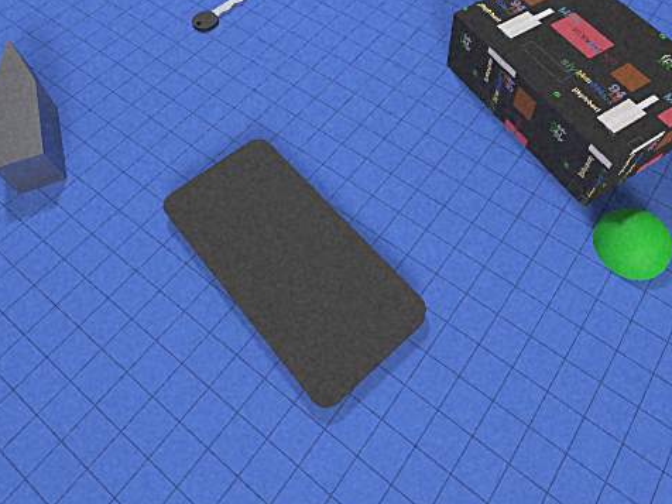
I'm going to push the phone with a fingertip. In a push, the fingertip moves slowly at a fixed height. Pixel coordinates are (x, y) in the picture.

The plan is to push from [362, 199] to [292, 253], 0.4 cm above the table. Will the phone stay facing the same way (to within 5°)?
Yes
